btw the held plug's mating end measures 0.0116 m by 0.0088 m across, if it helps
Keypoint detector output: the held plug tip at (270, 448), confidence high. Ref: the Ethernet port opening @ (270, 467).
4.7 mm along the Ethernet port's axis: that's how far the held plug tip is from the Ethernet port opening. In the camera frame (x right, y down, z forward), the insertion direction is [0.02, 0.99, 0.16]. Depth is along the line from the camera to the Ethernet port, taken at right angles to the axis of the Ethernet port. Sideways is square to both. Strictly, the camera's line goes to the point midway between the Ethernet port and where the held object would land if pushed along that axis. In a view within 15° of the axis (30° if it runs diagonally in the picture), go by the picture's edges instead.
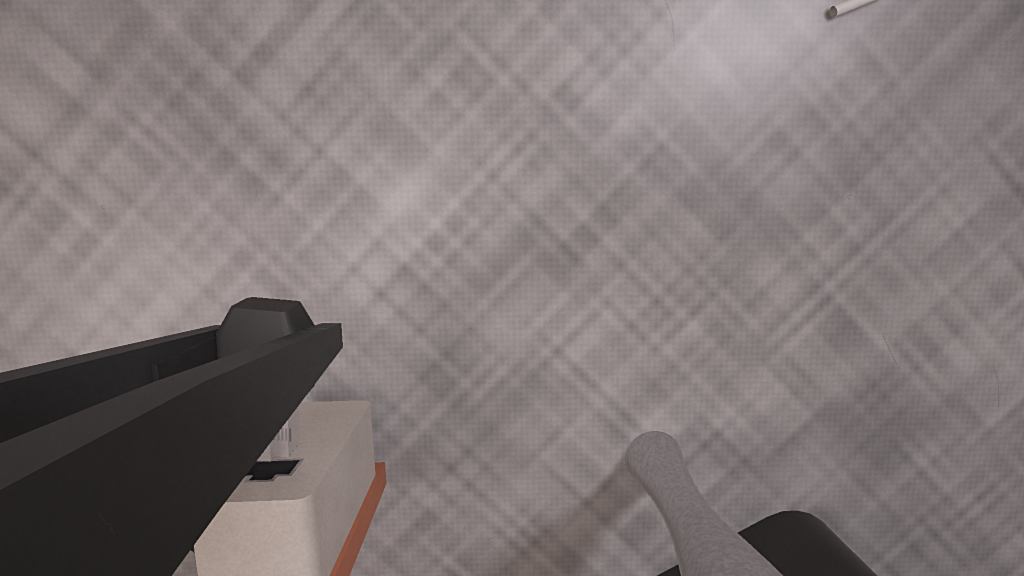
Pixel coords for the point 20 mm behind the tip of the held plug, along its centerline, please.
(268, 373)
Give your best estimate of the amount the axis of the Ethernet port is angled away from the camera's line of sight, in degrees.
64.5
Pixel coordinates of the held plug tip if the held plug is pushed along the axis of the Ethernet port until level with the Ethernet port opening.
(272, 466)
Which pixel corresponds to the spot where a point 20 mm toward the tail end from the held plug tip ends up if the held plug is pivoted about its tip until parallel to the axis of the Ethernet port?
(262, 371)
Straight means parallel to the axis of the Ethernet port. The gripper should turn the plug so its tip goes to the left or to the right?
So the tip goes to the right.
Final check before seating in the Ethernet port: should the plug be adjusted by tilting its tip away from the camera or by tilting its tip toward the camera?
It should be adjusted by tilting its tip 6.8° toward the camera.
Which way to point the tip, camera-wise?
Toward the camera.
